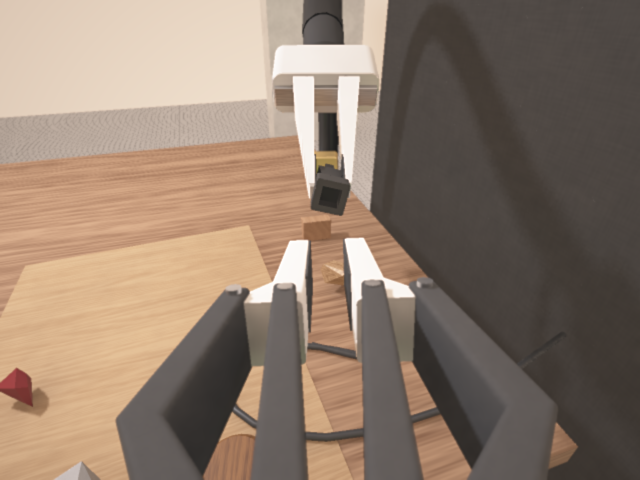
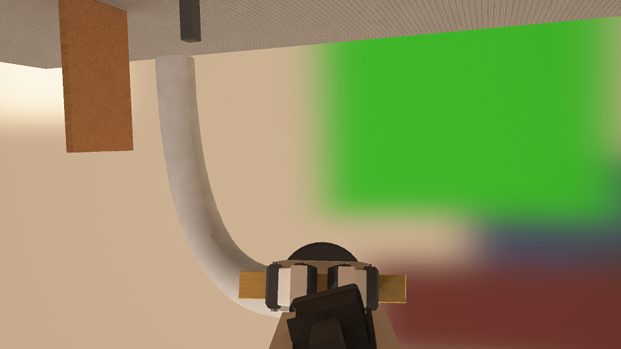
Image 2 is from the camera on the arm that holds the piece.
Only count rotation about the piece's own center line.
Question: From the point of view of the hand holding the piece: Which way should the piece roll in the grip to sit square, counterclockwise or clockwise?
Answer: Clockwise
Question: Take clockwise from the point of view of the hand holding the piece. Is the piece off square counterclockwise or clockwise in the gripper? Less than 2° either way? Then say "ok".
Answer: Counterclockwise
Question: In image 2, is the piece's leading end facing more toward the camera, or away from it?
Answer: Away
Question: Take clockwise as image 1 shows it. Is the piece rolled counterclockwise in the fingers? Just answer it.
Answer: No
